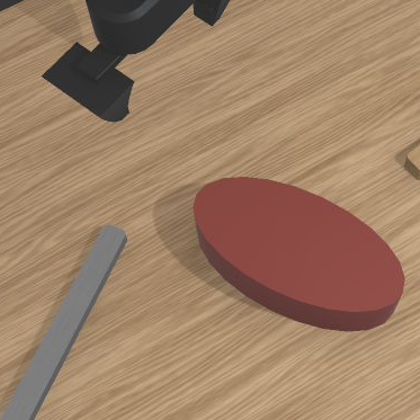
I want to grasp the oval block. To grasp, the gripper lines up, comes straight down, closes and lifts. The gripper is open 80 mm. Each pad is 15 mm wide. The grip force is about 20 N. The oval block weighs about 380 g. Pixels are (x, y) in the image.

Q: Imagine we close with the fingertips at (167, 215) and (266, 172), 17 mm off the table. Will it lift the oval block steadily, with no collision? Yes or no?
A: No
